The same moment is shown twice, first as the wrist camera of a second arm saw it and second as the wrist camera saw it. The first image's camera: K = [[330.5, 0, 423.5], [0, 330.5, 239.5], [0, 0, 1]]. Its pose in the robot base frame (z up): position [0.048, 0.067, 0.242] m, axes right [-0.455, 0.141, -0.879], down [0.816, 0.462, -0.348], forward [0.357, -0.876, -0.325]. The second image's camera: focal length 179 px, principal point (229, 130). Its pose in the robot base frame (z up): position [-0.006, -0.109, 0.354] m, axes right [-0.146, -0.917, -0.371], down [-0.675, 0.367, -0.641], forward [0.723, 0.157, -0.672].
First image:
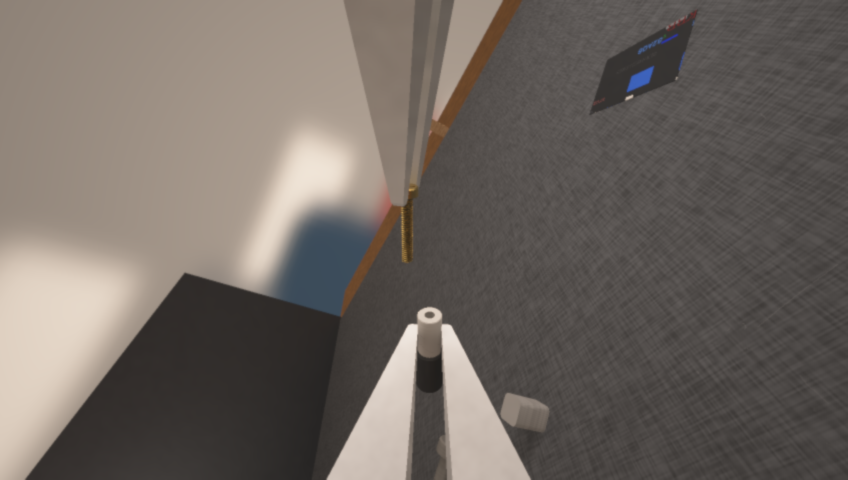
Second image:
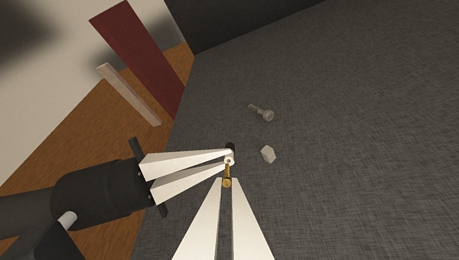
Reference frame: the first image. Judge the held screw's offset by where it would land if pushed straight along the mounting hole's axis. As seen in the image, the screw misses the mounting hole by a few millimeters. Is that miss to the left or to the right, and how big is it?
To the left, 10.1 mm
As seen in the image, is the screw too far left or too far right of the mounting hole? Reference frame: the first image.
Too far left
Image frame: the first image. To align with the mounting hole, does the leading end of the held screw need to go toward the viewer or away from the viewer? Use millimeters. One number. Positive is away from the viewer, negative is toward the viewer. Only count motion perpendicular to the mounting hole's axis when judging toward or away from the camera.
-2.9
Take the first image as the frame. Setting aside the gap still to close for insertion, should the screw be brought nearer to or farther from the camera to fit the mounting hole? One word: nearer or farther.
nearer
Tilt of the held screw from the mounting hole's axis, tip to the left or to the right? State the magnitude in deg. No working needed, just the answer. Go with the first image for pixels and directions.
left, 1°
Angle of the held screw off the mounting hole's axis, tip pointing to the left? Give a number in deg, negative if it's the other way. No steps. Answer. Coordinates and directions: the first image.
1
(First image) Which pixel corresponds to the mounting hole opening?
(429, 314)
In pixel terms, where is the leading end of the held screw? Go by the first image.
(407, 260)
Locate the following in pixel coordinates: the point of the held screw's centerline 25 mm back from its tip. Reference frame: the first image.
(407, 208)
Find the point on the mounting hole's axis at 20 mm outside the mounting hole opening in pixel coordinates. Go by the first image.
(429, 281)
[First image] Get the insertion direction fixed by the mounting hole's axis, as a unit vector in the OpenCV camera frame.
[0.01, 0.88, 0.47]
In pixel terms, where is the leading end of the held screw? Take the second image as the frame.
(227, 164)
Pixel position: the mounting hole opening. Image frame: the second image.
(228, 161)
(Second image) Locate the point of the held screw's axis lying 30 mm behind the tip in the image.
(226, 180)
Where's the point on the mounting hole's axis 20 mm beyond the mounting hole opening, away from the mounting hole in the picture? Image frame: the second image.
(227, 168)
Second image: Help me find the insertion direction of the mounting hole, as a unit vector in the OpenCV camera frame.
[0.04, -0.30, 0.95]
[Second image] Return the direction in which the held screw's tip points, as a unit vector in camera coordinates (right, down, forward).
[0.01, -0.31, 0.95]
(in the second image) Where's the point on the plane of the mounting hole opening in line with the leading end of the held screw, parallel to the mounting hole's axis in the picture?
(228, 153)
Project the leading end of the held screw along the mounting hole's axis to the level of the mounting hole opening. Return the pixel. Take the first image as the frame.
(409, 311)
